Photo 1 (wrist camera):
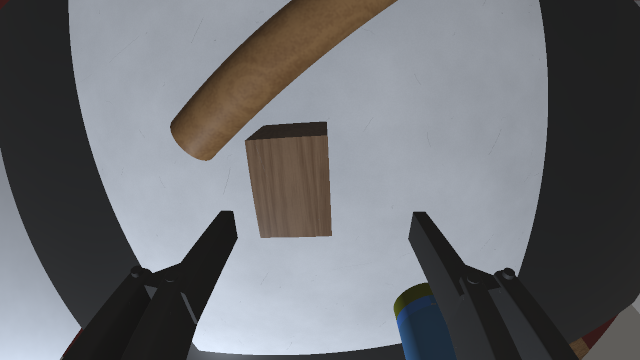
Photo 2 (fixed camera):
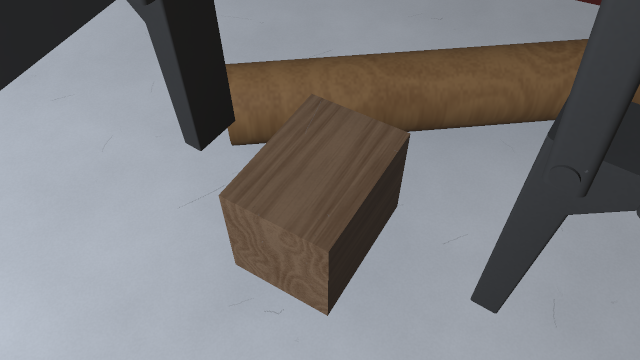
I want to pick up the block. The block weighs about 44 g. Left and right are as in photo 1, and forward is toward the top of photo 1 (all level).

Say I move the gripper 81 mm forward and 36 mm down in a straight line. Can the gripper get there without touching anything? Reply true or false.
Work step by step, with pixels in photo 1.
Path of the gripper's tip: [323, 227] to [324, 48]
Height above the table: 48 mm to 12 mm
After 43 mm, a finger hits the rod at [224, 119].
Answer: false
